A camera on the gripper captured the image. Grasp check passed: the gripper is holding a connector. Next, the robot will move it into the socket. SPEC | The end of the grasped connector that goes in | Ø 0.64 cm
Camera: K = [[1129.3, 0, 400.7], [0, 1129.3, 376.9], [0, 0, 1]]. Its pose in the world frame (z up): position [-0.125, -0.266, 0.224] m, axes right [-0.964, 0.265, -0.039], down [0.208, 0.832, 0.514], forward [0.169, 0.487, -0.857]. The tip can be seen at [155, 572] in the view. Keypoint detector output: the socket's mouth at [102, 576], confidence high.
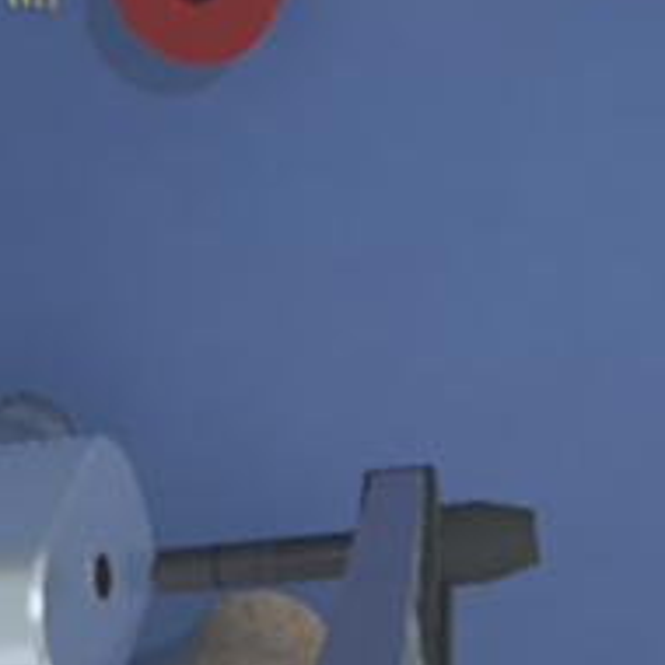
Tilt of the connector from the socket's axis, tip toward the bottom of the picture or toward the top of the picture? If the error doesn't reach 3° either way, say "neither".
neither
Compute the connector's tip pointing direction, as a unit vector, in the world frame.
[0.99, -0.12, 0.00]
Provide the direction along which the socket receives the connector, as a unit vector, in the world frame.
[0.99, -0.12, 0.00]
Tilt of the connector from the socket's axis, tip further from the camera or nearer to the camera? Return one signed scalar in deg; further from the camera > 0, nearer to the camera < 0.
0
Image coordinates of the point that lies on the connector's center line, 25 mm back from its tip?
[331, 556]
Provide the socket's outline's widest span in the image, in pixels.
48
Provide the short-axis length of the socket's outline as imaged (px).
18
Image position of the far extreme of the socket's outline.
[111, 575]
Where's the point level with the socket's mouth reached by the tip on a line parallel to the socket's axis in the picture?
[102, 577]
